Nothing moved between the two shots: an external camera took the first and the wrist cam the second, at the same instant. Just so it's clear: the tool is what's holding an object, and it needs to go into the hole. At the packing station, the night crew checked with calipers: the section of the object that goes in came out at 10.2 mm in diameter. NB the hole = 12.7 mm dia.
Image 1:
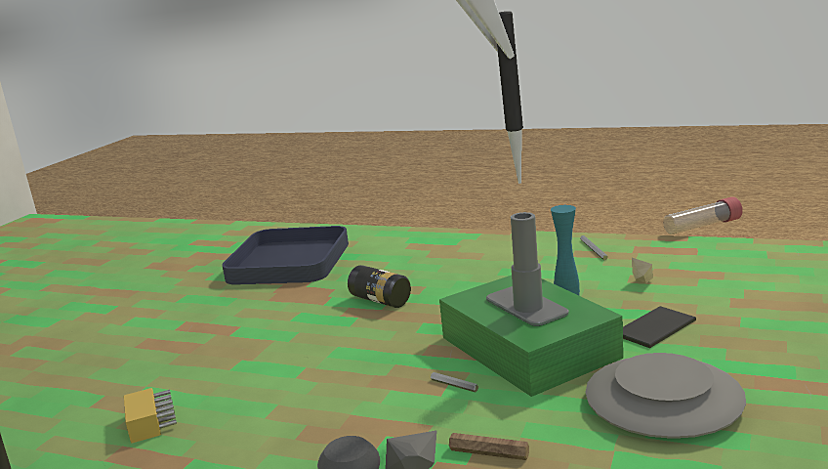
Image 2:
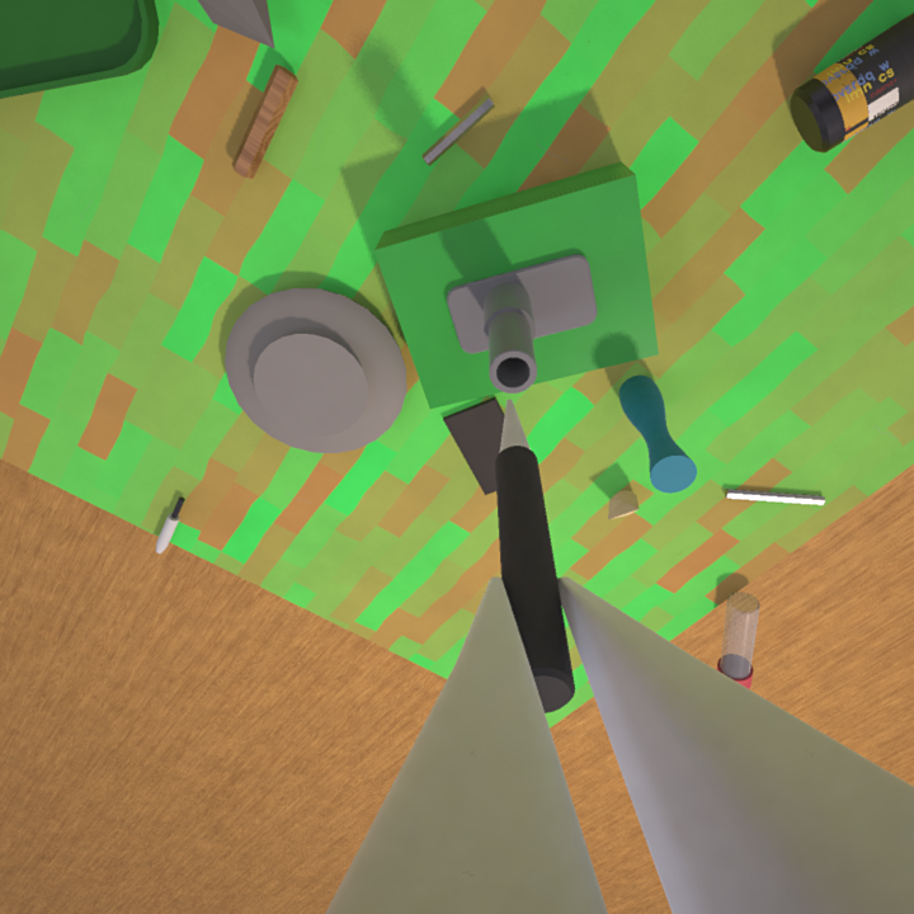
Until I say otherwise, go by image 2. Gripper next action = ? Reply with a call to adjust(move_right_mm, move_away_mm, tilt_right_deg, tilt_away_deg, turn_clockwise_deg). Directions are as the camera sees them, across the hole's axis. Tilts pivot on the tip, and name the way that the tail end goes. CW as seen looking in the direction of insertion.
adjust(2.0, 1.7, -1, 2, 0)
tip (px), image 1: (519, 183)
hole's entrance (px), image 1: (522, 216)
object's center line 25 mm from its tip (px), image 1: (516, 148)
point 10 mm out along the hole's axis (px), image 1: (521, 202)
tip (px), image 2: (509, 401)
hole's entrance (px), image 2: (513, 372)
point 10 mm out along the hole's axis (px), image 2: (514, 384)
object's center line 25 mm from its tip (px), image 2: (513, 438)
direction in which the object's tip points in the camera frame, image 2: [0.02, -0.52, 0.85]
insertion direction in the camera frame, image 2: [0.04, -0.55, 0.84]
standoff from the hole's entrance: 25.8 mm
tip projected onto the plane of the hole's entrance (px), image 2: (507, 369)
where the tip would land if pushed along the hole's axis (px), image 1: (521, 217)
